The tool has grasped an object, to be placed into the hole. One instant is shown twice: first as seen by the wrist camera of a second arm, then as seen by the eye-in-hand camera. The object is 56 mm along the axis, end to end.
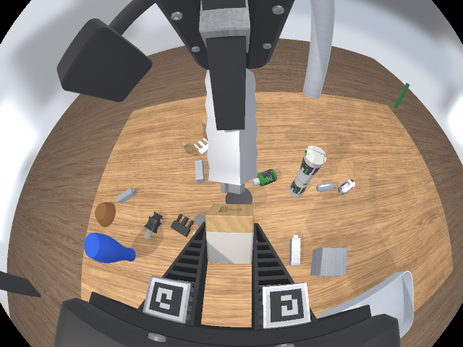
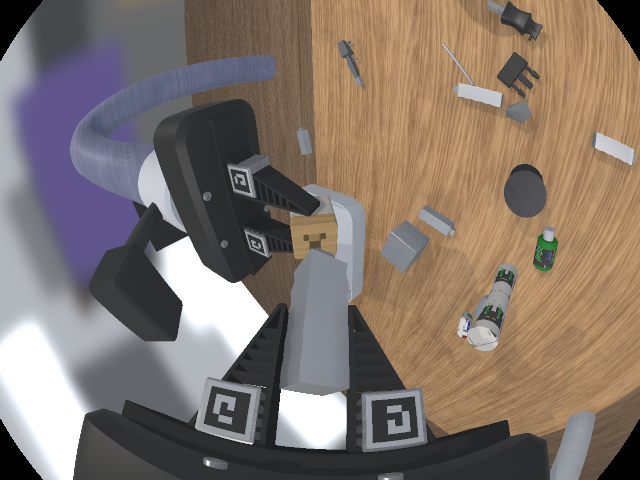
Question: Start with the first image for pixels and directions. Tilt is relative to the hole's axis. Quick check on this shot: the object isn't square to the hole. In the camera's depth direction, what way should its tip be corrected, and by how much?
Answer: Toward the camera, 9.4°
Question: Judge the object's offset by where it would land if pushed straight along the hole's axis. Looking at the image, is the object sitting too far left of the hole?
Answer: No
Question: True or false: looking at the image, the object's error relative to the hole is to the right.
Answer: True
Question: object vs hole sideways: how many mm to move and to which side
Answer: 1.6 mm, left
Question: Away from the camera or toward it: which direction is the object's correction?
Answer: Toward the camera.
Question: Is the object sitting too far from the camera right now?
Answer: Yes
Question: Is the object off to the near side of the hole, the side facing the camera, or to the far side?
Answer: far
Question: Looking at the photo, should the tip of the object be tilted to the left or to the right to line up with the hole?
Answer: To the left.
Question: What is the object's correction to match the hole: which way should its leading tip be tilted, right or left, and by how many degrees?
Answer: Left, 1.7 degrees
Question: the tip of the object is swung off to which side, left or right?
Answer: right
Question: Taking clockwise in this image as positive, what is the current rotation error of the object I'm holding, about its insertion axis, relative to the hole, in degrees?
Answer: +29.8°
